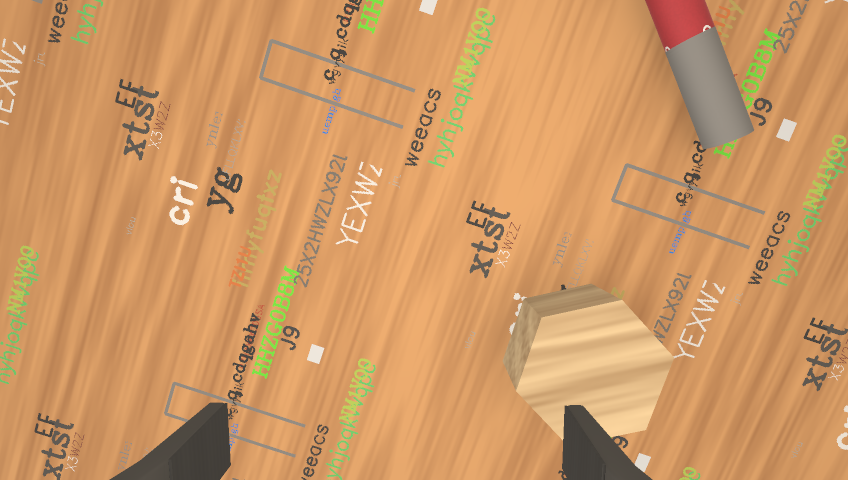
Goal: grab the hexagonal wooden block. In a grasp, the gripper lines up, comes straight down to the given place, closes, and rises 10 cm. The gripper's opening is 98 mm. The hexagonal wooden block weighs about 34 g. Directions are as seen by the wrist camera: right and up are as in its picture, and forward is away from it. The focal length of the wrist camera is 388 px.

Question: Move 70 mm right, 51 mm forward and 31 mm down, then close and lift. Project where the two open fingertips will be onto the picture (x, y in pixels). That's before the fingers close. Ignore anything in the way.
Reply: (453, 446) and (685, 448)

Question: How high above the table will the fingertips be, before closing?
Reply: 6 mm

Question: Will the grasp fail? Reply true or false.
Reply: true

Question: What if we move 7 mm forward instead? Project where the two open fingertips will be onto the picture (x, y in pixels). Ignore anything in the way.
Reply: (240, 423) and (555, 425)

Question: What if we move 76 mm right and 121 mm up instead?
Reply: (487, 23) and (824, 20)

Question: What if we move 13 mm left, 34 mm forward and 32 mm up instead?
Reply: (240, 306) and (497, 307)

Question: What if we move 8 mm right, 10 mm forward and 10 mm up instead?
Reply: (270, 387) and (577, 389)
